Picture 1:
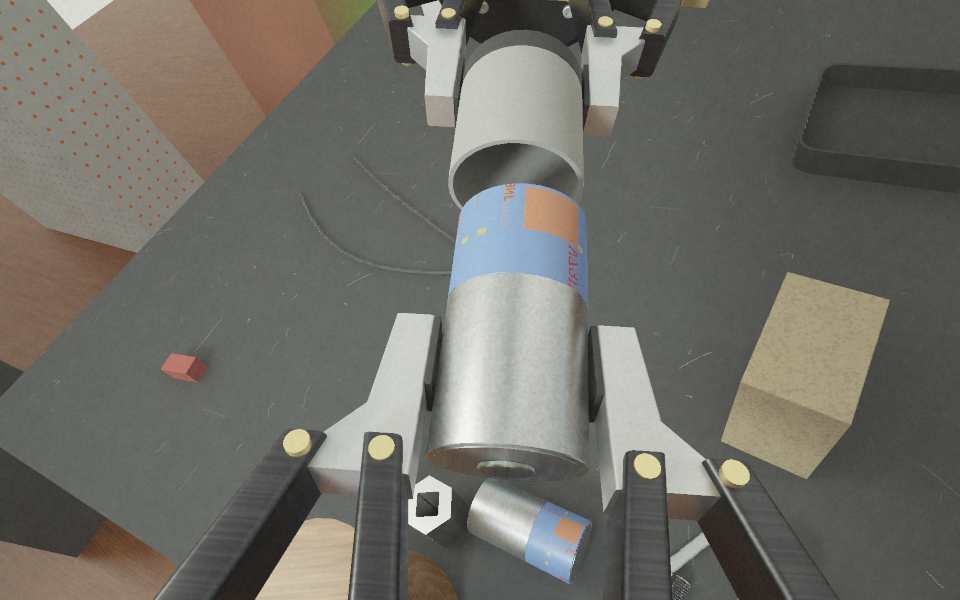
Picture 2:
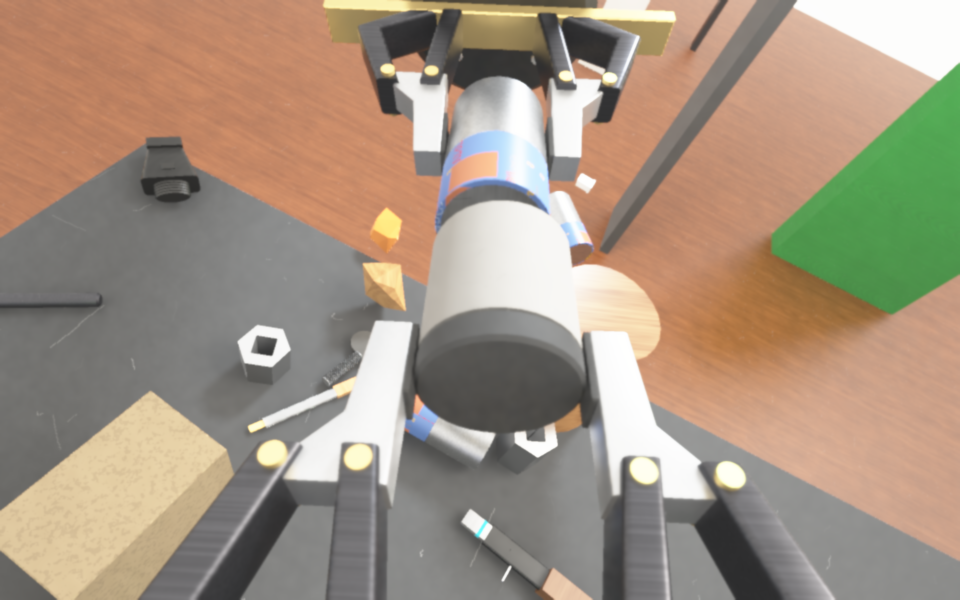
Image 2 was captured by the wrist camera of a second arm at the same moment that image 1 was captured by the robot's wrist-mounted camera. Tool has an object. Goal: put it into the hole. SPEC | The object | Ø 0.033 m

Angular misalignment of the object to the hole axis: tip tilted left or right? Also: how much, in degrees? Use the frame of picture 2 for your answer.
1° left
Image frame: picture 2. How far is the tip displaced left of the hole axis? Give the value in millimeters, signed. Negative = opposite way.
2
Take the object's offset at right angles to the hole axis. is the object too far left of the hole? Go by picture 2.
yes
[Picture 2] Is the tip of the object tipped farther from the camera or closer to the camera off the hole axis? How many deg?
1° farther
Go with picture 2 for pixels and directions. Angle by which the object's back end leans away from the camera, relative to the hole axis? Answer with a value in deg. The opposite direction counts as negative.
-1
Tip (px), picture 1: (522, 225)
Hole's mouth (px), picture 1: (515, 189)
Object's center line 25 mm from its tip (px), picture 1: (516, 310)
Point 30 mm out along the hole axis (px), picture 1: (509, 285)
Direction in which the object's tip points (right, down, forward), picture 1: [0.09, -0.87, 0.49]
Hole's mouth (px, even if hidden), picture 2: (500, 256)
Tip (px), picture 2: (492, 228)
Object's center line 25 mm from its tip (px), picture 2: (494, 178)
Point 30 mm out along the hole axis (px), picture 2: (501, 191)
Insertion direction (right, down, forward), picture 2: [-0.03, 0.73, -0.69]
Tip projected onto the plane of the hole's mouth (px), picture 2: (491, 256)
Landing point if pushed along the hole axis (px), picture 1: (524, 190)
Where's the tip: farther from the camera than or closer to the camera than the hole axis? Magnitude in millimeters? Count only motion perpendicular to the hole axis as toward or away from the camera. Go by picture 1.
0 mm
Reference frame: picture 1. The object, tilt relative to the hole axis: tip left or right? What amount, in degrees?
1° right
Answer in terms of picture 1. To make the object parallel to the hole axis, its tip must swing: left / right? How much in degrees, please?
1° left
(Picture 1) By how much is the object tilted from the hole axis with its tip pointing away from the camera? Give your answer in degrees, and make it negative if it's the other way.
1
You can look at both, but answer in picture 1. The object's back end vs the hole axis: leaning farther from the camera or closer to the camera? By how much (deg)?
1° closer
